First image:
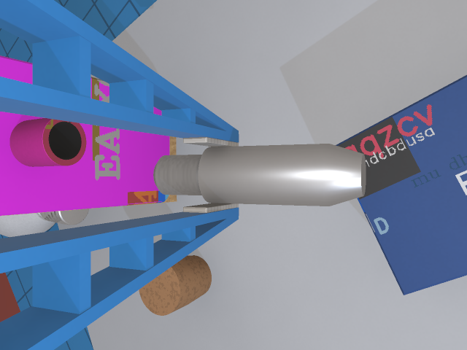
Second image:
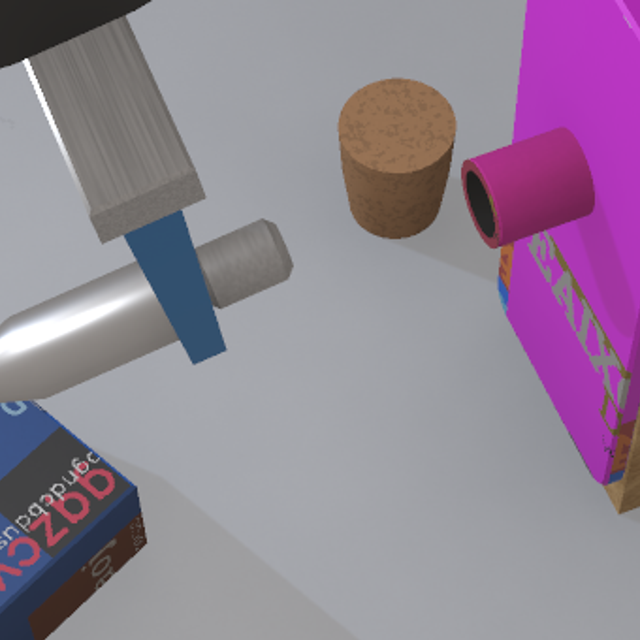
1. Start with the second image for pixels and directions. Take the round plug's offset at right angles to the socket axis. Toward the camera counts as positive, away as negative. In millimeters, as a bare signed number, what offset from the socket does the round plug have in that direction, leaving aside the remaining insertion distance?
-11.5

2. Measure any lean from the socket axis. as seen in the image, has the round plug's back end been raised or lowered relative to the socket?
it's been lowered.

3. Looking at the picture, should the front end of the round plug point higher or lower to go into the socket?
lower

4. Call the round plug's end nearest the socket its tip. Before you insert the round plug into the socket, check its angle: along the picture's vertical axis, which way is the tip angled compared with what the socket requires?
Up

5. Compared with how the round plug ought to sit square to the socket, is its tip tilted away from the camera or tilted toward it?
Toward it

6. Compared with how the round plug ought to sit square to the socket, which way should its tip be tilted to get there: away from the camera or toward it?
Away from the camera

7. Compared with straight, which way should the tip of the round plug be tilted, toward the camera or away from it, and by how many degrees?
Away from the camera, 8°

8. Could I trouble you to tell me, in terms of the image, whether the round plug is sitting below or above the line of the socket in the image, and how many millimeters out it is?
Above, 3.9 mm

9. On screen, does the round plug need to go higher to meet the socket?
No
